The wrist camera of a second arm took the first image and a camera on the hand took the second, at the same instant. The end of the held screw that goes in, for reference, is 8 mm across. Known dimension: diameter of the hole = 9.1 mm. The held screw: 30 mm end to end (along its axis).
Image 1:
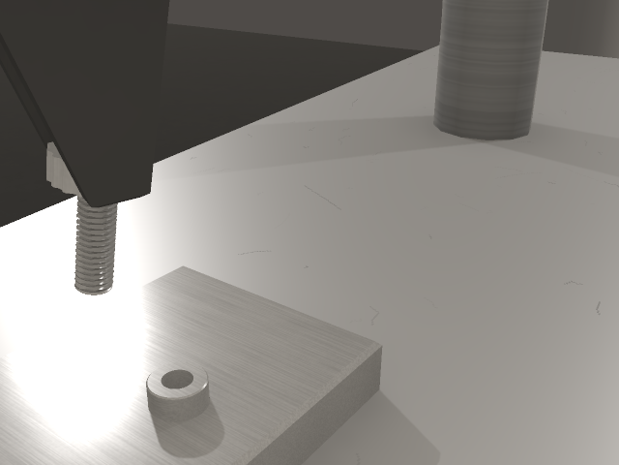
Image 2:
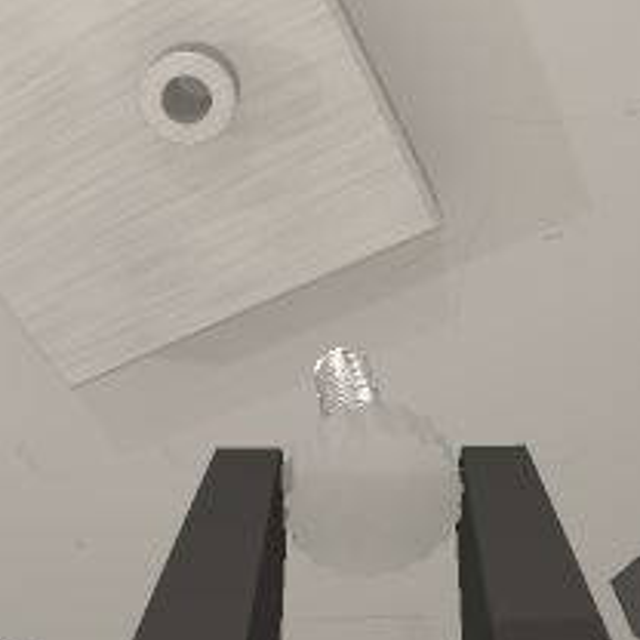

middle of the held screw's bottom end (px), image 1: (93, 286)
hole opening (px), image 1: (177, 379)
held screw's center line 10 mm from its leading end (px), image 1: (95, 243)
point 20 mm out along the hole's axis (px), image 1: (172, 318)
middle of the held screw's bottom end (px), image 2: (342, 373)
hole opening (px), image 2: (186, 99)
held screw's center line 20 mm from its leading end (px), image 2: (362, 454)
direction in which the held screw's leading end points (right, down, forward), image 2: [-0.11, -0.41, 0.91]
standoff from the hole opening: 48.8 mm
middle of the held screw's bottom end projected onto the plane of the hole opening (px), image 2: (335, 218)

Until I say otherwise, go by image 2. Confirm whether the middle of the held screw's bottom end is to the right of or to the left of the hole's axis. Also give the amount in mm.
right, 30.2 mm

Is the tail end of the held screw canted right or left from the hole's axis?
right

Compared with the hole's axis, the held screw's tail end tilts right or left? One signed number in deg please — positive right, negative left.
3

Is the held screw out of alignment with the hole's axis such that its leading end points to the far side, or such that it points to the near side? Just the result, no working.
far side

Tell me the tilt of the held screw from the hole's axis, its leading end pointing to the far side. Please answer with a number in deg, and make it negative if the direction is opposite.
9

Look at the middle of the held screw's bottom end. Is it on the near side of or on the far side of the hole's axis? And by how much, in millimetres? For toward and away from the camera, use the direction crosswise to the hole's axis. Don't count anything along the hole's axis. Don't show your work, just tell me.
far side, 18.1 mm

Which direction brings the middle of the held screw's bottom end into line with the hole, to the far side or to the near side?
near side

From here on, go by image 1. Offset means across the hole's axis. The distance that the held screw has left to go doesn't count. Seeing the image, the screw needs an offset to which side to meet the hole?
The right

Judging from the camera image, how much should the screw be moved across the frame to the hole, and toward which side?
17.2 mm toward the right
